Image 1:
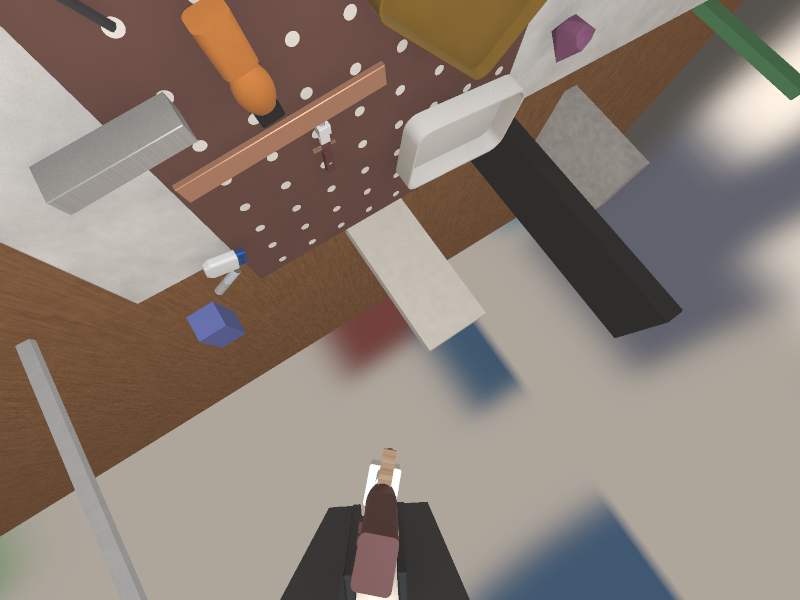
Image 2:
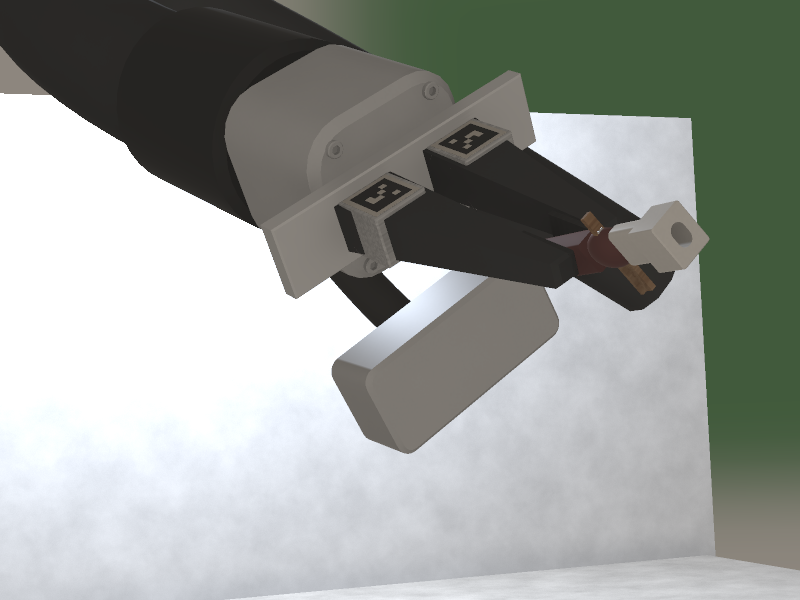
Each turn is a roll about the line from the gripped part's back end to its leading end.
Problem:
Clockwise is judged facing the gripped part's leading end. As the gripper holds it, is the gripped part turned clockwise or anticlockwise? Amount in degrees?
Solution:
13 deg anticlockwise
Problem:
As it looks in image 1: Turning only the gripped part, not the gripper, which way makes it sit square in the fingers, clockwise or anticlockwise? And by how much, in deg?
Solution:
13 deg anticlockwise
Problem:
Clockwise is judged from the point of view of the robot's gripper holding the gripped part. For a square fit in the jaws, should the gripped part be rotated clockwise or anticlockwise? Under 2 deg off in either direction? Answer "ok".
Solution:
Anticlockwise
